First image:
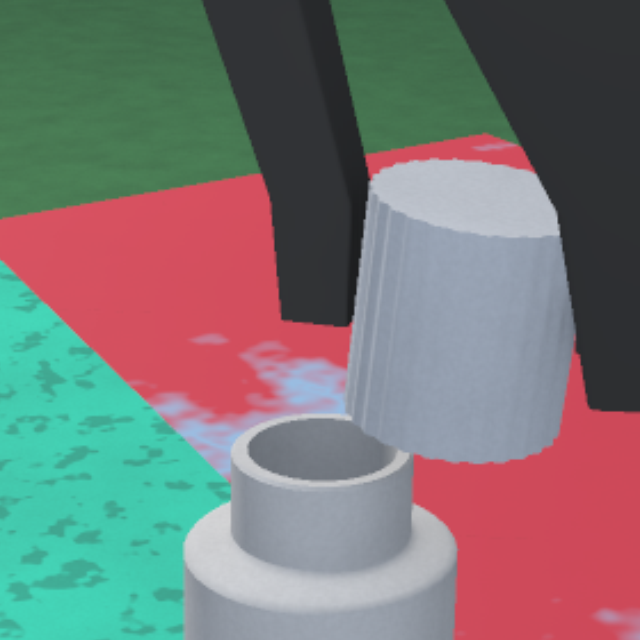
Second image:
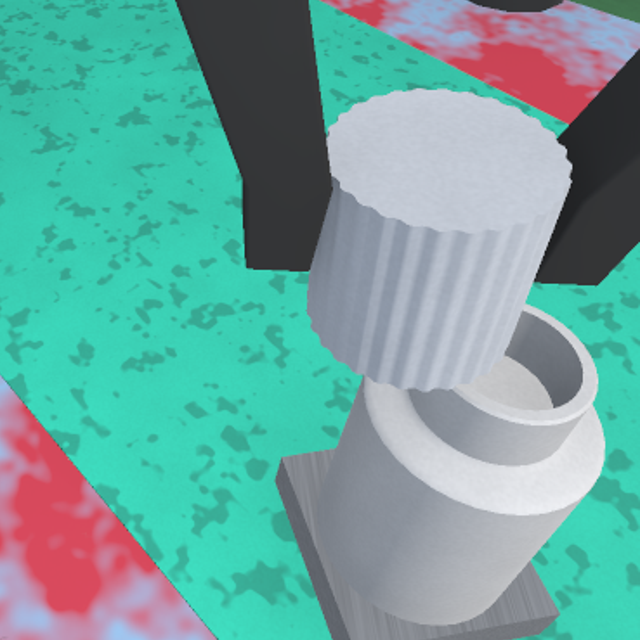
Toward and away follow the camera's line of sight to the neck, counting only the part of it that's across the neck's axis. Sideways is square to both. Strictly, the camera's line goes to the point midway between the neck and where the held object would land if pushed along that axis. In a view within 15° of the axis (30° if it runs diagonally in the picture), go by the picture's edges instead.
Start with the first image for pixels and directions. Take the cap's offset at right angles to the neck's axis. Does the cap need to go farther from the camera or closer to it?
Farther from the camera, by 4.9 mm.
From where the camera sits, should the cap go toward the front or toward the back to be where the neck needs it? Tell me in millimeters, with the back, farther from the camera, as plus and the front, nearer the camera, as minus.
+4.9 mm
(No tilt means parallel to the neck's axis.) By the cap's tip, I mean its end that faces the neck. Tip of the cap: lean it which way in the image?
Right
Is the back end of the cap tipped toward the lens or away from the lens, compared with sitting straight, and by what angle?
Toward the lens, 2°
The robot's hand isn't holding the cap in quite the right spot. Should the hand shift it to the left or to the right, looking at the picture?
It should shift it to the left.
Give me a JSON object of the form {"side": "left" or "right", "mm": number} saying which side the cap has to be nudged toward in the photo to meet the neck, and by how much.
{"side": "left", "mm": 17.6}
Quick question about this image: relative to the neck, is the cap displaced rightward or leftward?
It's displaced rightward.
